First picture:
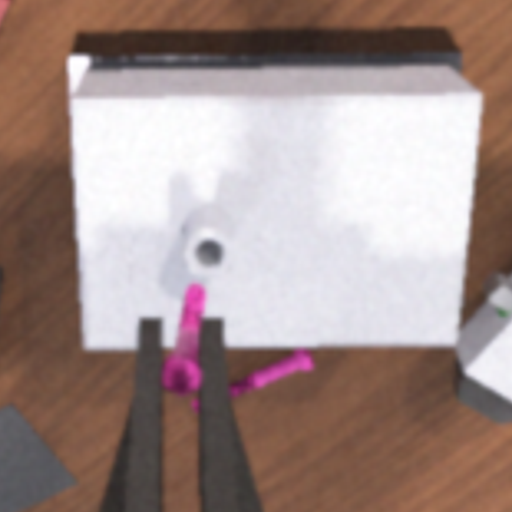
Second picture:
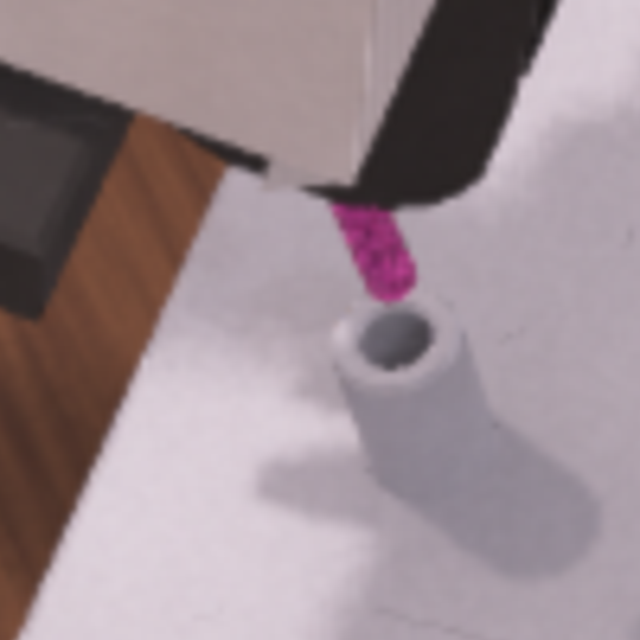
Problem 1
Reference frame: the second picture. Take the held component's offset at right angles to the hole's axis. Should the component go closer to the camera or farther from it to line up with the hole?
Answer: Farther
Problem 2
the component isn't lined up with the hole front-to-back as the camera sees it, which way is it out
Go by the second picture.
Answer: forward, toward the camera
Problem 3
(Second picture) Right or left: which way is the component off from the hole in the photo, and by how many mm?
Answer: Right, 0.9 mm
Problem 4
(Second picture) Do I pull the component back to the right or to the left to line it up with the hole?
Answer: left
